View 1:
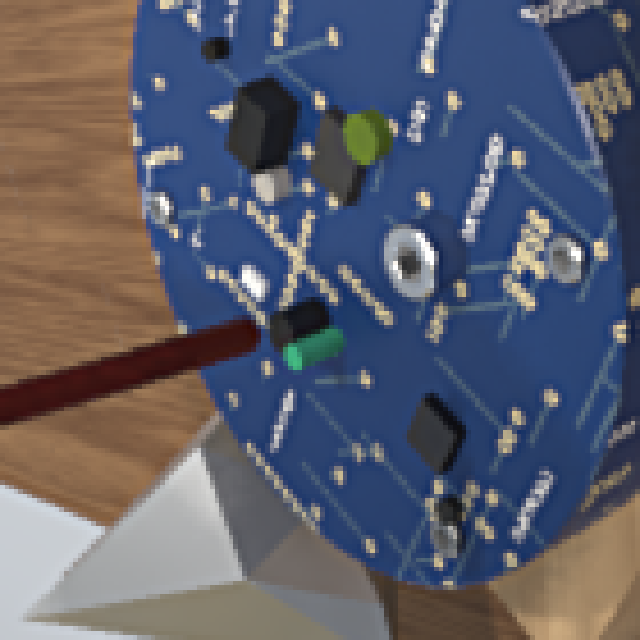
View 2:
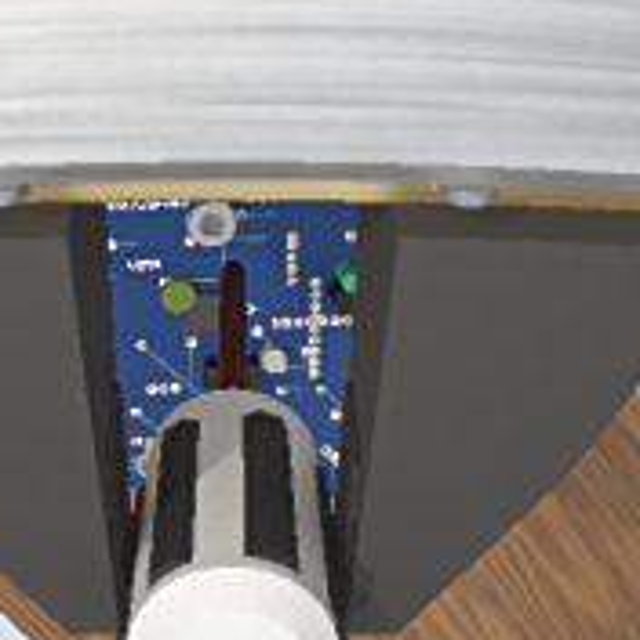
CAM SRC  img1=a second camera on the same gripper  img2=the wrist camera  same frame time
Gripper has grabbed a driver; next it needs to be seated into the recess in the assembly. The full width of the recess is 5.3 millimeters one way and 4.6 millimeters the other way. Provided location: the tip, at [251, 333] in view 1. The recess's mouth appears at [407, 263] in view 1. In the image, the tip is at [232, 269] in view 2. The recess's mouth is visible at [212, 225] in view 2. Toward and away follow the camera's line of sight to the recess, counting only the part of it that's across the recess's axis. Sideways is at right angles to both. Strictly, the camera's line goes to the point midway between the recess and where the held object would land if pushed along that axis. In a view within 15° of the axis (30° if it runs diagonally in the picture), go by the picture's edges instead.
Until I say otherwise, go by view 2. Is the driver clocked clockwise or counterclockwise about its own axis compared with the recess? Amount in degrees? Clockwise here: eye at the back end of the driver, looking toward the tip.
Unclear from this view: somewhere between 6° clockwise and 34° counterclockwise. I'd look again from closer, or from another side.

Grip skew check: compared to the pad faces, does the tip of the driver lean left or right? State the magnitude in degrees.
0°

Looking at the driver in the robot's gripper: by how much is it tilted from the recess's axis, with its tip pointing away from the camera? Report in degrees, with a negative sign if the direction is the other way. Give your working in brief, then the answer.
If it were straight, the driver would be seen about 22° from end-on
It's seen about 20° from end-on
Its back end leans 22 - 20 = 2° toward the camera, so its tip points away from the camera
Answer: 2

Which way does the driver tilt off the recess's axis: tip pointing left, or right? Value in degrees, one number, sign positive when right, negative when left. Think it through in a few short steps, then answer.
Tip at [232, 269]
50 mm back along its center line: [232, 392]
If it were straight, that would be at [278, 392]
The difference has a component of 42.8 px left
At about 7.18 px/mm, that's 42.8 / 7.18 = 6.0 mm
Its back end leans asin(6.0 / 50) = 7° that way, so its tip points right
Answer: 7
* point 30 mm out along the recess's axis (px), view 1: [216, 344]
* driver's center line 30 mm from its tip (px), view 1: [39, 396]
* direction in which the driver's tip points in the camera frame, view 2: [0.00, -0.55, 0.83]
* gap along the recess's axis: 24.6 mm
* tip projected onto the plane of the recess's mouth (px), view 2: [216, 225]
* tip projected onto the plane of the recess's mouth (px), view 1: [405, 267]
